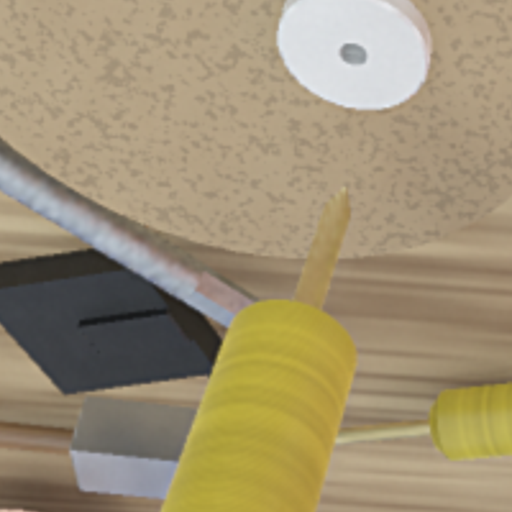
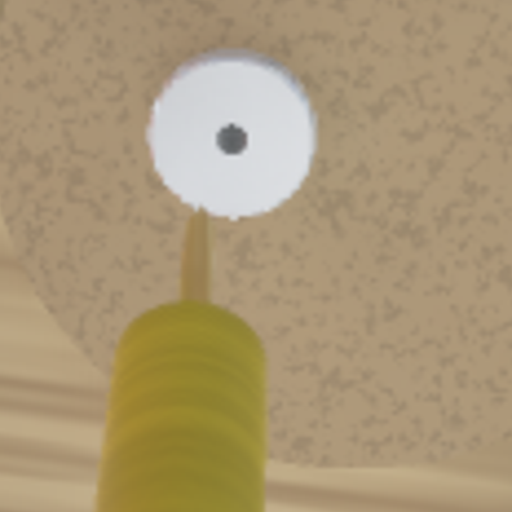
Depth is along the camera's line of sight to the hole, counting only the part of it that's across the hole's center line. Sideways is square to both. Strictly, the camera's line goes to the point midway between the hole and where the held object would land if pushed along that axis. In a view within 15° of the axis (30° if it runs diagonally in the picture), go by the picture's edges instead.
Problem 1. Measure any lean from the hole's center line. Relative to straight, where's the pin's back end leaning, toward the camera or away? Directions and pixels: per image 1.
It's leaning toward the camera.
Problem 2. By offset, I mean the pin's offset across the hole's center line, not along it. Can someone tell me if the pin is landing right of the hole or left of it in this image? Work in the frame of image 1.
It's landing right of it.
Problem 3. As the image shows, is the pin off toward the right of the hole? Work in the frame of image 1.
Yes
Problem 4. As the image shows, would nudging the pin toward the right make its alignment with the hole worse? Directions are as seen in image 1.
Yes
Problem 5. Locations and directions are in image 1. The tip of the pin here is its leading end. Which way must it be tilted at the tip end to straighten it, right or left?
left
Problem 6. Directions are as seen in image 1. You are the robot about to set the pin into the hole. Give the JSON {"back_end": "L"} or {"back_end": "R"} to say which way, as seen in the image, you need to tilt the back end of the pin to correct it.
{"back_end": "R"}
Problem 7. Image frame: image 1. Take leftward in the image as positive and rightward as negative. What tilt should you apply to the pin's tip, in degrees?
4°
